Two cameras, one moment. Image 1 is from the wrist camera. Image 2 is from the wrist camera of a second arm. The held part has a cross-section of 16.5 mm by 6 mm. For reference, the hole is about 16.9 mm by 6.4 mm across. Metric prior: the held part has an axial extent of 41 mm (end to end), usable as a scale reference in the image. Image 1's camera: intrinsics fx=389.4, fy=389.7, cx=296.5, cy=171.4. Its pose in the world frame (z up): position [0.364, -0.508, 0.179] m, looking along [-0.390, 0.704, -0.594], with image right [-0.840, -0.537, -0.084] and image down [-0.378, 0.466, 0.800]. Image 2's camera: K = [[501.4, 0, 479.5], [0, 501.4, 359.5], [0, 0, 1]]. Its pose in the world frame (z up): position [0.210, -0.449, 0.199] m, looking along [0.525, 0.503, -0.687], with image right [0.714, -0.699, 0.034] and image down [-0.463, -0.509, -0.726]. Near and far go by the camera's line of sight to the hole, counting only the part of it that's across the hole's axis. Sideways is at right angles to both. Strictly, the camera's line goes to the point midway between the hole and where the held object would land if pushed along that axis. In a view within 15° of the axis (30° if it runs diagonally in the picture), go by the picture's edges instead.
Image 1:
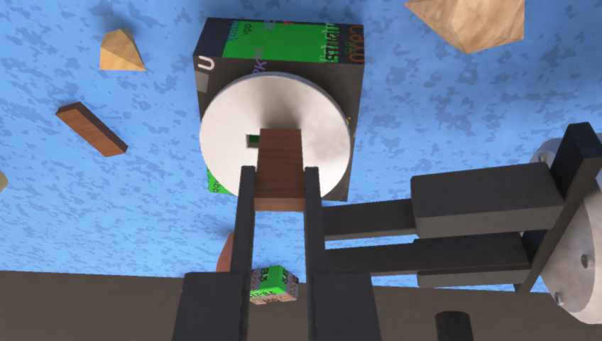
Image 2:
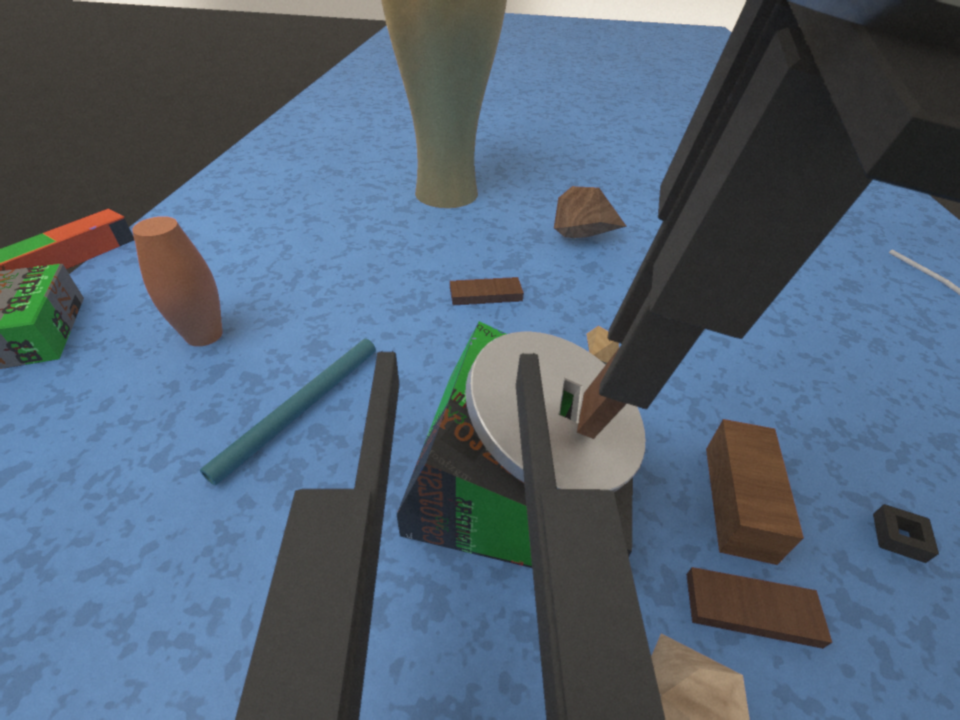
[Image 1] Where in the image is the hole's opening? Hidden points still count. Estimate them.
x=266, y=142

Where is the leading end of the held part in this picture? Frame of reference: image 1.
x=280, y=134

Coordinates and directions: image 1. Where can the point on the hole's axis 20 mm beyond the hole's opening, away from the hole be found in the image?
x=259, y=169

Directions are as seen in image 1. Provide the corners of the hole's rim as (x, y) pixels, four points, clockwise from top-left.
x=246, y=134, x=286, y=137, x=286, y=150, x=247, y=148

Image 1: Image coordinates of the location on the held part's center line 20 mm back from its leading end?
x=280, y=165

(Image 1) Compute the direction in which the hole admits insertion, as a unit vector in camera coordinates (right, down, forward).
[0.08, -0.56, 0.82]

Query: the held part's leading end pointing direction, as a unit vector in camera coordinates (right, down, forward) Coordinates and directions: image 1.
[-0.03, -0.63, 0.78]

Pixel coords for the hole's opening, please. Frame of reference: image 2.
x=570, y=399

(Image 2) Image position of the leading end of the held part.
x=588, y=415

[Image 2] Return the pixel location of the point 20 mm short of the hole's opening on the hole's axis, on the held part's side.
x=601, y=362

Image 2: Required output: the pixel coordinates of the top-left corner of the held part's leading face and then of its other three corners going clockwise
x=583, y=392, x=599, y=399, x=593, y=439, x=576, y=432

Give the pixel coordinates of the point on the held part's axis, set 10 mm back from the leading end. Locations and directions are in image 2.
x=602, y=399

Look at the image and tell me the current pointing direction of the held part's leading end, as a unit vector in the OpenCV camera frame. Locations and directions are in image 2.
[-0.26, 0.58, 0.77]

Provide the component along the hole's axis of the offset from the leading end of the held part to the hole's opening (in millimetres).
3

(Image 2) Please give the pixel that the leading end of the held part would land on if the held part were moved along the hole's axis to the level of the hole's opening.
x=584, y=419

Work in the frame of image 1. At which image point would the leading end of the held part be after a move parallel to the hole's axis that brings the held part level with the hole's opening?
x=281, y=131

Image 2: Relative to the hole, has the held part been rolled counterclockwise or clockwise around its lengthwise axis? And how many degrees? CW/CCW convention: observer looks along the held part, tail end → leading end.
1° clockwise

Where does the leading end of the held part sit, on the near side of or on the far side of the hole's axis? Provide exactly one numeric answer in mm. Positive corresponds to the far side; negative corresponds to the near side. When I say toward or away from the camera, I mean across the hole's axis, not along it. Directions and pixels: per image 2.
-3

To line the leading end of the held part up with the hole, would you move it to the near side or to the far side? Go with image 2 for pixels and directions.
far side

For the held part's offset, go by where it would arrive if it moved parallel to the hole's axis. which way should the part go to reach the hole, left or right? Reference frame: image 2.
left

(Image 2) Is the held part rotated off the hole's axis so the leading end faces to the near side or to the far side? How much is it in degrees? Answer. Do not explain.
7° to the far side

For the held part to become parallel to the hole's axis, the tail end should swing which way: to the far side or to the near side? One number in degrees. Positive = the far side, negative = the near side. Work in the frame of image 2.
7
